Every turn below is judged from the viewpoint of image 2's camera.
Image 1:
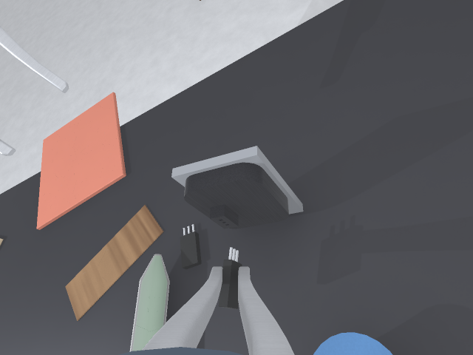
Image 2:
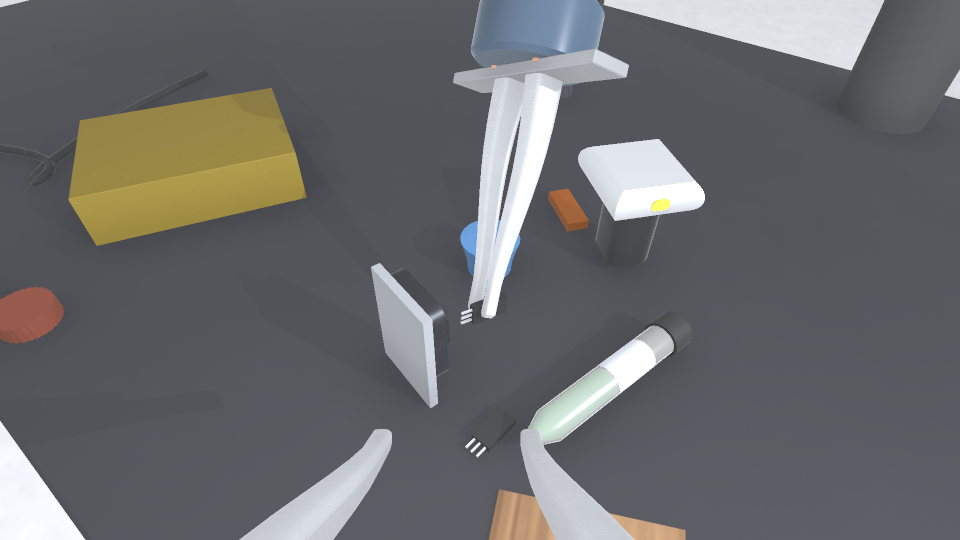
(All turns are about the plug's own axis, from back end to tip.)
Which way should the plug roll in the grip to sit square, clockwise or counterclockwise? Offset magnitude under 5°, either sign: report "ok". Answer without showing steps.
Counterclockwise

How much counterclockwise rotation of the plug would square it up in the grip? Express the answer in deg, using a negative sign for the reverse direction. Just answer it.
24.3
